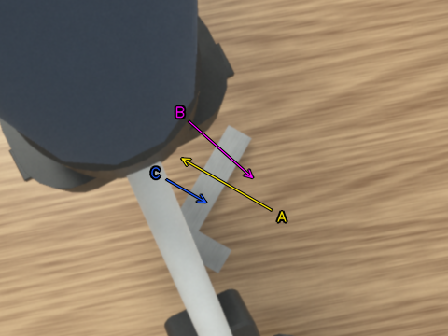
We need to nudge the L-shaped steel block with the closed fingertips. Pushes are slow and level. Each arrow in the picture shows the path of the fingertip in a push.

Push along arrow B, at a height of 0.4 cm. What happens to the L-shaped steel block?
It slides, and turns clockwise by about 35° (seen from above).
